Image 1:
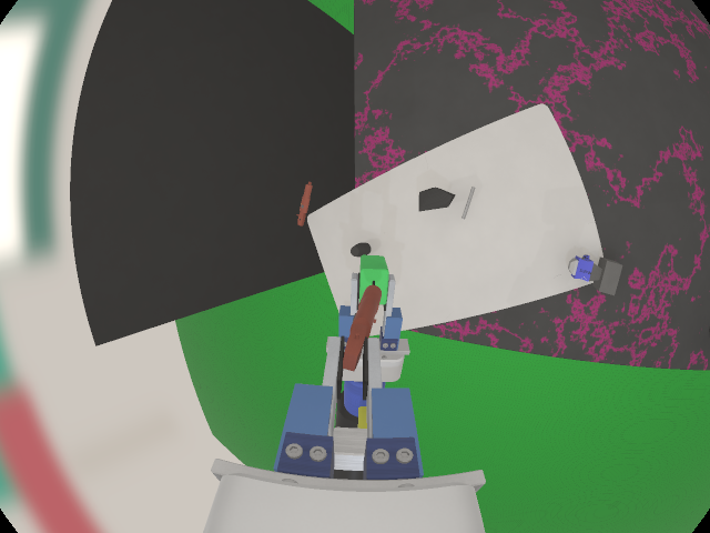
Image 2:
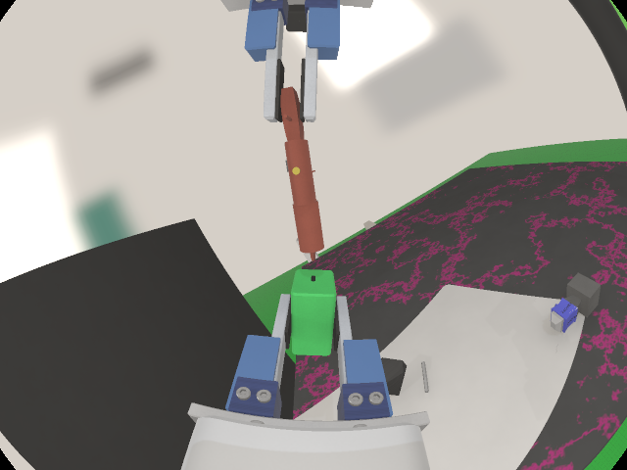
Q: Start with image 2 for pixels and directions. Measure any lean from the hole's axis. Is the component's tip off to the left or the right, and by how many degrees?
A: The right, 10°

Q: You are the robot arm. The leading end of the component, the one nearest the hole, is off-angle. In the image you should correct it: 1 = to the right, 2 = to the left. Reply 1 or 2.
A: 2

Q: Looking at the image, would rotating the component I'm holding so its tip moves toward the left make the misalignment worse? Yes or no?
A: No
